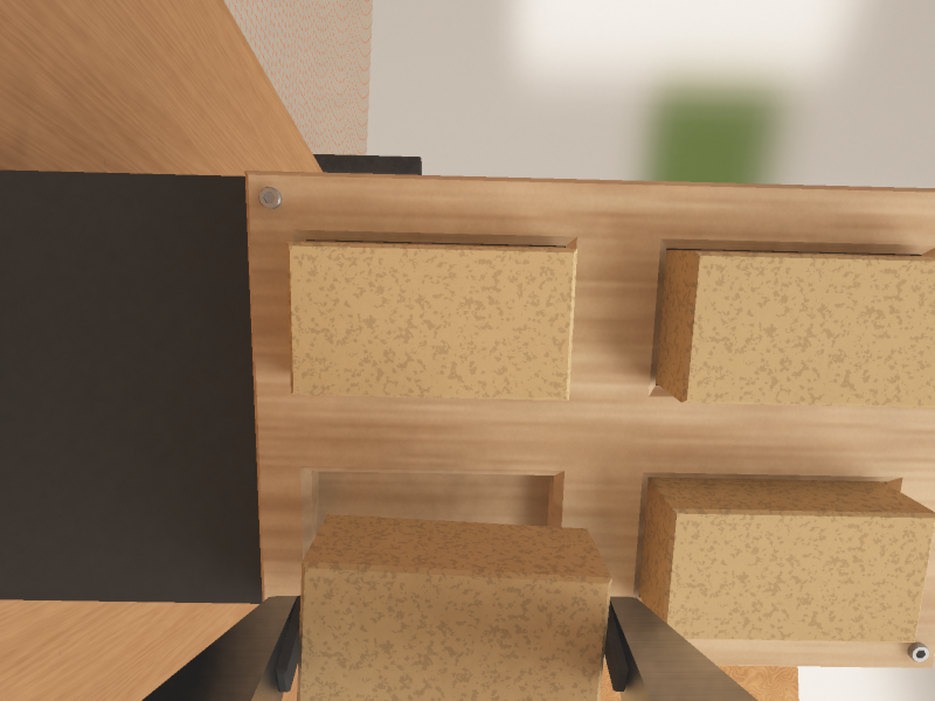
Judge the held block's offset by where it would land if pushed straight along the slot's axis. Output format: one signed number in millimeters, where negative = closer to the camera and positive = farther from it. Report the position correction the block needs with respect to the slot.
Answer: -5.0
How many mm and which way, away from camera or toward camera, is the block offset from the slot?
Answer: 5.0 mm away from the camera.
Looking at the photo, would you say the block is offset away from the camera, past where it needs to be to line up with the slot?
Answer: Yes
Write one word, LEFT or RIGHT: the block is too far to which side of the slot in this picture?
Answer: RIGHT
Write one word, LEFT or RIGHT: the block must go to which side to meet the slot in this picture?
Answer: LEFT
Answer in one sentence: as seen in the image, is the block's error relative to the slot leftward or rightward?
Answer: Its error is rightward.
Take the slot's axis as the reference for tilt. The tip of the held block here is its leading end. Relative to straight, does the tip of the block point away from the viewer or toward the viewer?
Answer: away
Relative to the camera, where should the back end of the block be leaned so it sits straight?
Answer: Away from the camera
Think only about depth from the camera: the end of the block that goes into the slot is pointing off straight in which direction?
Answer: Away from the camera
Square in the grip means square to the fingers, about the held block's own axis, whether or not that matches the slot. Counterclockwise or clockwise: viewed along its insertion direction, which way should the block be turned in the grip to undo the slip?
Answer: It should be turned counterclockwise in the grip.
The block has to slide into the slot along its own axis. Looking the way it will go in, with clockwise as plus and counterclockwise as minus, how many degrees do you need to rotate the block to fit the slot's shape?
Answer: -3°
